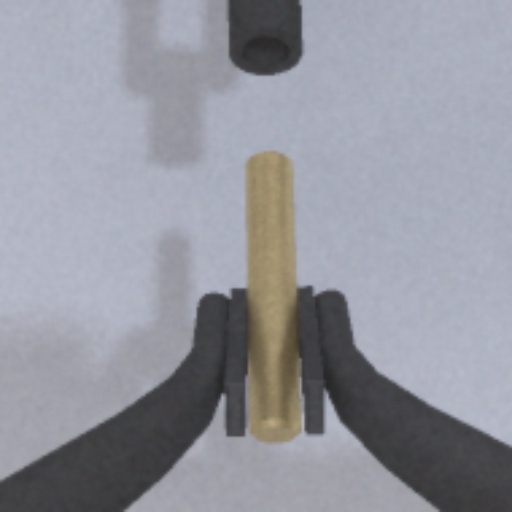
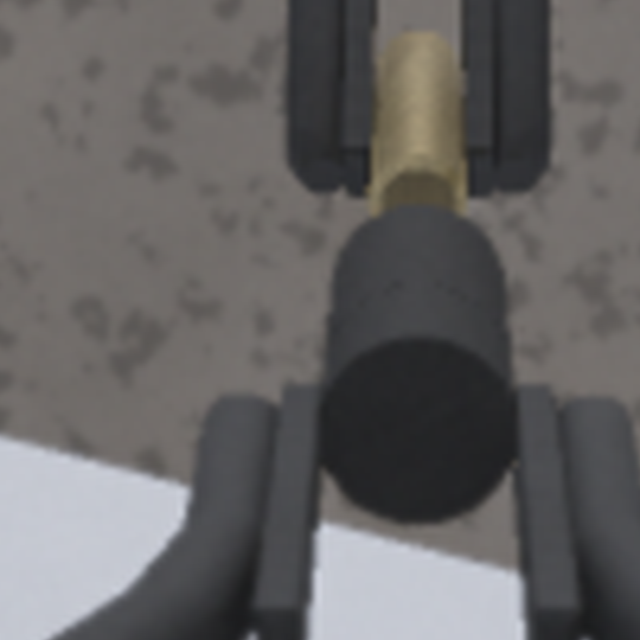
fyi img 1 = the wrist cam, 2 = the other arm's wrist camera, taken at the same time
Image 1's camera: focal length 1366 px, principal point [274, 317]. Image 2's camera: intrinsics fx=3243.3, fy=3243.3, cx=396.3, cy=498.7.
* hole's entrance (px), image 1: [265, 52]
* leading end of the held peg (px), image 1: [268, 161]
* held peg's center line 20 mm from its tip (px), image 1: [272, 304]
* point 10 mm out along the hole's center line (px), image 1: [267, 115]
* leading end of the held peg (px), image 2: [418, 205]
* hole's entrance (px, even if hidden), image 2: [418, 289]
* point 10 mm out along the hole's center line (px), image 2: [418, 239]
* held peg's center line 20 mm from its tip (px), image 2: [418, 125]
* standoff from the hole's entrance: 17 mm
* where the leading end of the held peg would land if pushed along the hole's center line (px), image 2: [417, 287]
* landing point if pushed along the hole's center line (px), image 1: [266, 51]
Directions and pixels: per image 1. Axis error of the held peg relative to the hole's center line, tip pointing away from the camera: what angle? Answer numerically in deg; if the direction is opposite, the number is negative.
0
